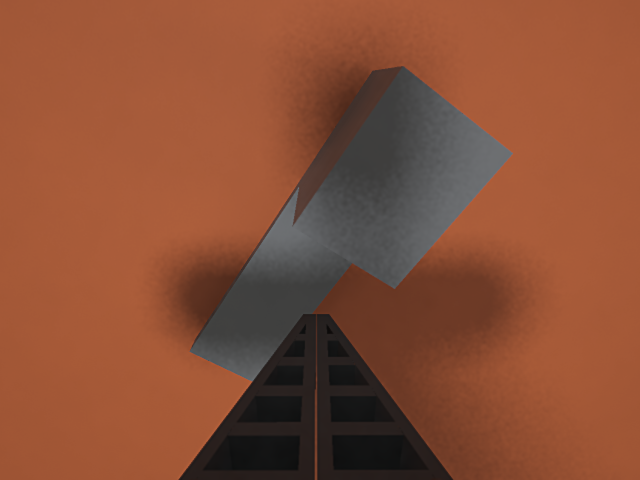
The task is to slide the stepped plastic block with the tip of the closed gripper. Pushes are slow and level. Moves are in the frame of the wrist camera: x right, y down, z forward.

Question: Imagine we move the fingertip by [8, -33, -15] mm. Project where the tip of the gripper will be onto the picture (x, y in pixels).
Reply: [344, 208]

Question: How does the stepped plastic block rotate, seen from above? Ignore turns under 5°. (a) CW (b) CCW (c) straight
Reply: c
